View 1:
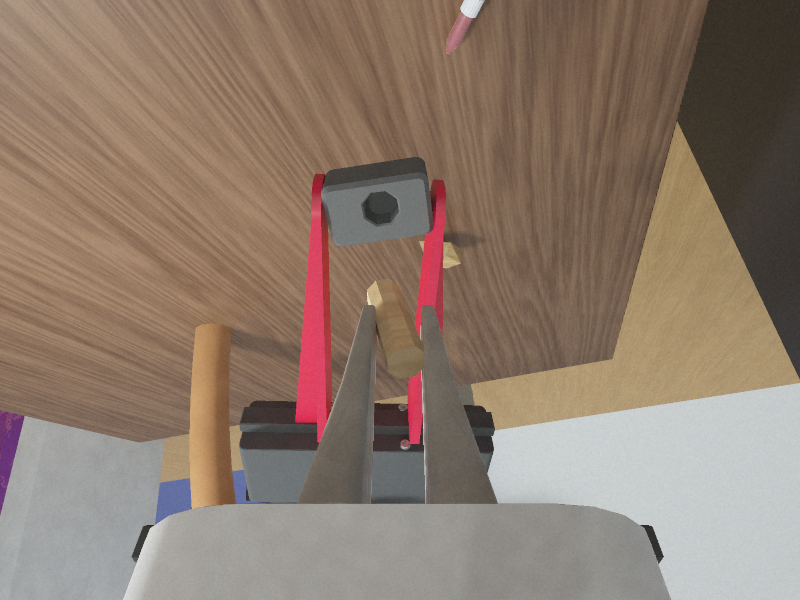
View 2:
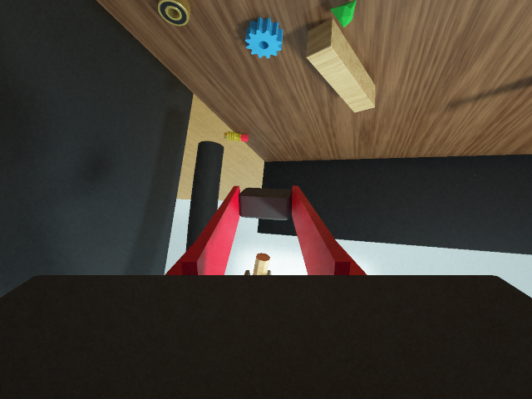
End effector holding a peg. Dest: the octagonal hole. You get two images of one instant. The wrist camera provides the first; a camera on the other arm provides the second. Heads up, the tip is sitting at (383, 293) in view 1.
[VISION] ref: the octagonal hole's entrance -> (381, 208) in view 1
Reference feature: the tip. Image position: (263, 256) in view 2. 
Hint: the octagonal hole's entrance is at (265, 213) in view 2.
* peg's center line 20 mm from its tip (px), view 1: (396, 332)
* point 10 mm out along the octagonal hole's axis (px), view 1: (380, 222)
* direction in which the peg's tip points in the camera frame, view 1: [-0.20, -0.53, 0.82]
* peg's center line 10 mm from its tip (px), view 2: (260, 268)
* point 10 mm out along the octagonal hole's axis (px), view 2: (265, 226)
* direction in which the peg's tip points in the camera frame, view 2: [0.17, -0.92, -0.34]
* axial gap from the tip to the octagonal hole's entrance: 27 mm
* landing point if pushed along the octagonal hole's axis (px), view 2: (262, 221)
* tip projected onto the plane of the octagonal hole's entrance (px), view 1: (383, 249)

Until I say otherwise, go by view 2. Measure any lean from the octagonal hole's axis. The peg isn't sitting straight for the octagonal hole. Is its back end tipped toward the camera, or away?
Away

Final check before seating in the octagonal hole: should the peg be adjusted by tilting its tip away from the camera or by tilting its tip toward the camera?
It should be adjusted by tilting its tip 3° away from the camera.

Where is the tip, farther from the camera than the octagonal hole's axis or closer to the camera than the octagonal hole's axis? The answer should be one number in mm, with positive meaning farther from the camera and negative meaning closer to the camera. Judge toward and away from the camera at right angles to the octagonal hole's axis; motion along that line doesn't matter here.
-15

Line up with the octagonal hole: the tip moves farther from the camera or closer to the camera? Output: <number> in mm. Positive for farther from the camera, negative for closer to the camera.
15

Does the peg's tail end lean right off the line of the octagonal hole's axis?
no

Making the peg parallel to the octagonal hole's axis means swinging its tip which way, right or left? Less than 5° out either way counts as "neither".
left

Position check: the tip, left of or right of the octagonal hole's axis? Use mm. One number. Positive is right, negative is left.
-2

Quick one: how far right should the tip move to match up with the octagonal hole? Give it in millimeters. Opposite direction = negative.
2

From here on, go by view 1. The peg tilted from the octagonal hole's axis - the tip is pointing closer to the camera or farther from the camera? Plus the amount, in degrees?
2° farther
